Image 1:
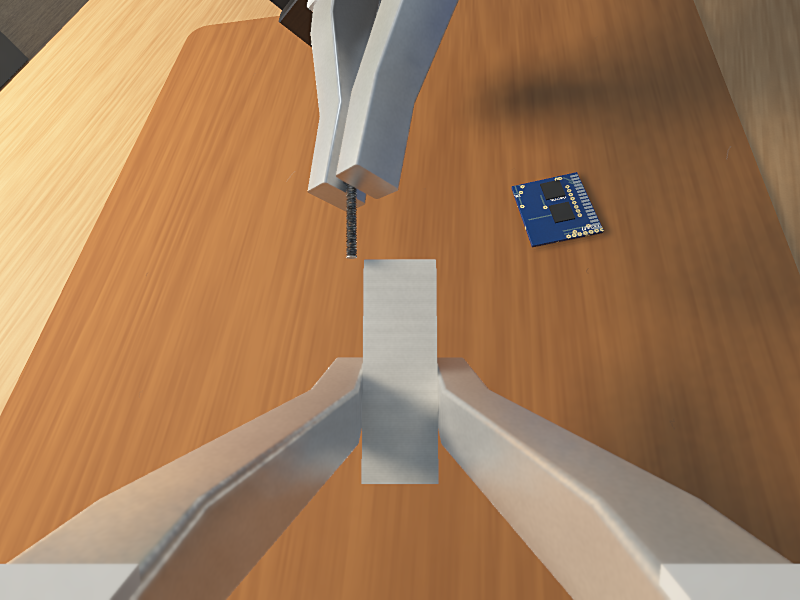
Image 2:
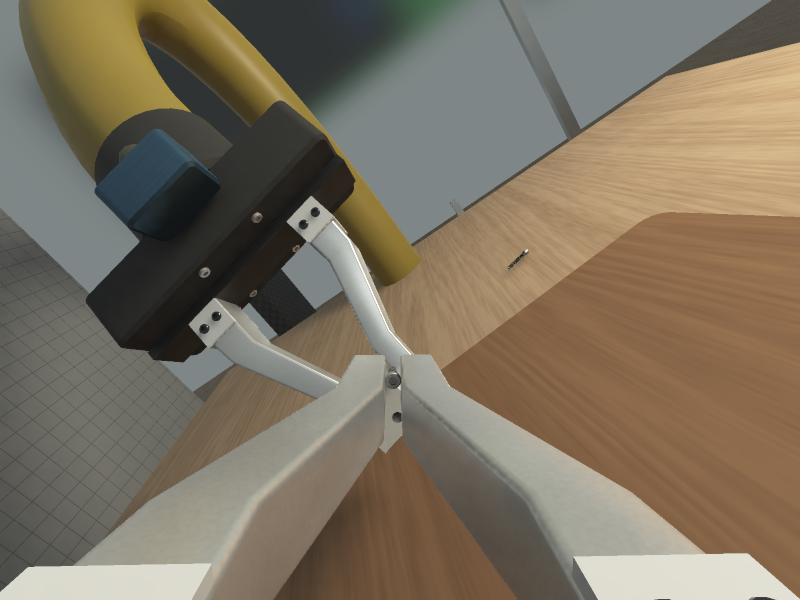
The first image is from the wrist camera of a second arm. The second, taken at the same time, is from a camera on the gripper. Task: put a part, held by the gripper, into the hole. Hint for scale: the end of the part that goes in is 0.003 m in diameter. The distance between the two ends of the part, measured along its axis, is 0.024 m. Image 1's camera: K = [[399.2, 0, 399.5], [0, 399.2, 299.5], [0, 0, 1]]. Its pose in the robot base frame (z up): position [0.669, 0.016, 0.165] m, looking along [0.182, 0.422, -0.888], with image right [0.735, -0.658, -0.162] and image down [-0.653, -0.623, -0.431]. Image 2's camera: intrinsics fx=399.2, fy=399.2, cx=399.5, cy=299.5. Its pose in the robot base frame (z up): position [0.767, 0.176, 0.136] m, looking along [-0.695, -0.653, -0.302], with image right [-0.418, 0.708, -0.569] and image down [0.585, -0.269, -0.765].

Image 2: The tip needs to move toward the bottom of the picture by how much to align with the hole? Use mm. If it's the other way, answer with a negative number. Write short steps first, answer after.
Tip at (392, 370), hole at (397, 417)
Gap along the axis ≈ 0.2 mm
Pushed straight in, it lands at (392, 370)
Its miss has a component of 47.2 px toward the top of the picture
Scale that way ≈ 2.9 px/mm
Offset = 47.2 / 2.9 = 16.3 mm
Answer: 16.3
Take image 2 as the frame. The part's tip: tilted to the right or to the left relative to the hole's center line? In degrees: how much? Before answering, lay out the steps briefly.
Tip at (392, 370)
20 mm back along its center line: (392, 378)
If it were straight, that would be at (392, 379)
The difference has a component of 0.8 px to the right
At about 3.35 px/mm, that's 0.8 / 3.35 = 0.2 mm
Its tail end leans asin(0.2 / 20) = 1° that way, so its tip points to the left
Answer: 1° left
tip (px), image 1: (351, 257)
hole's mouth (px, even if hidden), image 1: (392, 267)
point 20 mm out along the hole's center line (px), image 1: (392, 203)
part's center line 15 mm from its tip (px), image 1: (351, 203)
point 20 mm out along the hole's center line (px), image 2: (397, 434)
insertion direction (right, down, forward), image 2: [-0.01, 0.04, 1.00]
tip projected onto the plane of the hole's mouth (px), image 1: (351, 258)
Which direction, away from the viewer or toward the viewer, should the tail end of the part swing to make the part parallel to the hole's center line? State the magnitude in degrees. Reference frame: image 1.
0°
